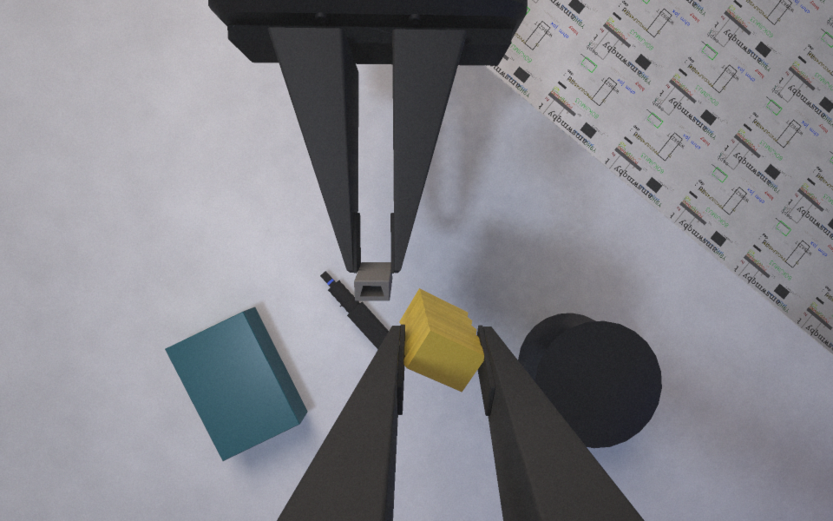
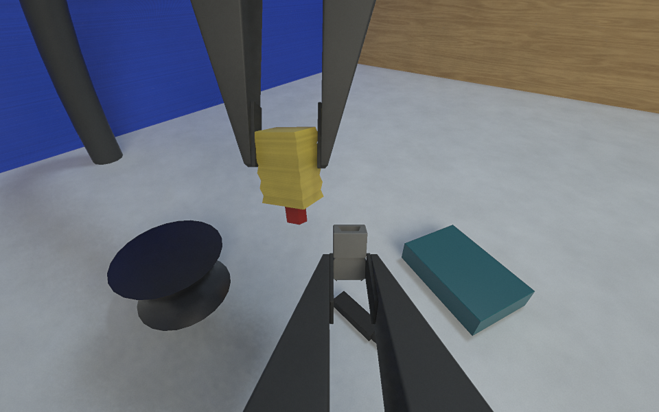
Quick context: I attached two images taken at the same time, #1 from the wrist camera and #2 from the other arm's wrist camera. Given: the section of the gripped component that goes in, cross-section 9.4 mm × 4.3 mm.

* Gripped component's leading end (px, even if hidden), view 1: (430,305)
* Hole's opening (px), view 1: (372,291)
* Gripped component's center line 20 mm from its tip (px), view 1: (437,329)
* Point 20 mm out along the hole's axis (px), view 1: (366,314)
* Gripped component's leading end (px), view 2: (296,221)
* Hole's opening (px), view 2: (349,228)
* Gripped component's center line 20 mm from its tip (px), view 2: (290,179)
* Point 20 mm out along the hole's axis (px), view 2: (351,183)
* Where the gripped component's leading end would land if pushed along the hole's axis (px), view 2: (296,222)
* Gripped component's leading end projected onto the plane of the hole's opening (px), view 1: (430,304)

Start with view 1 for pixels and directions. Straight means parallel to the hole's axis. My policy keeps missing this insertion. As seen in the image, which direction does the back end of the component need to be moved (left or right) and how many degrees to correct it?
Left, 4 degrees

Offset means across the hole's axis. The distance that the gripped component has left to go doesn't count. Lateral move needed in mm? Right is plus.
-24.0 mm

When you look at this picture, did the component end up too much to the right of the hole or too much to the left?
right

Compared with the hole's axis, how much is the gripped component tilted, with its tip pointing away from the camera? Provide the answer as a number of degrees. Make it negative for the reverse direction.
1

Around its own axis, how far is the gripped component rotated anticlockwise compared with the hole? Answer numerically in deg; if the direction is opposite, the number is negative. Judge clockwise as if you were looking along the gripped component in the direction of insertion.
-29

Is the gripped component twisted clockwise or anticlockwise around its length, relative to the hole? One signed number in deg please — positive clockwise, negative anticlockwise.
29

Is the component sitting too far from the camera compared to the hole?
Yes

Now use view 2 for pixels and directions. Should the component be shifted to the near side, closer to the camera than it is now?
Yes

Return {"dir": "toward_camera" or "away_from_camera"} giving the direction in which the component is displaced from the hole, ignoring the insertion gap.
{"dir": "away_from_camera"}
